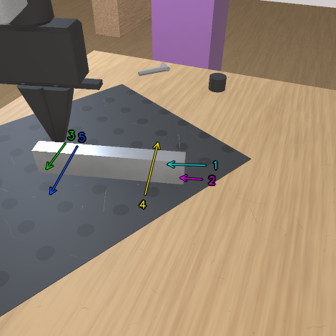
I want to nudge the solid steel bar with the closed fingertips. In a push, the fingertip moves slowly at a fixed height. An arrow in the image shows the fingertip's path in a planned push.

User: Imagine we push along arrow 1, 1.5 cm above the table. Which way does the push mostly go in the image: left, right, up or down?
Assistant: left

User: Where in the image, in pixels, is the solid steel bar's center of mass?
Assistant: (110, 162)

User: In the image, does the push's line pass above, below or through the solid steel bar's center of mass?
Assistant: Through it

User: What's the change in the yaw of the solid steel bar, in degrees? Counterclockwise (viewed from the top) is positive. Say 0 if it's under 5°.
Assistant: 0
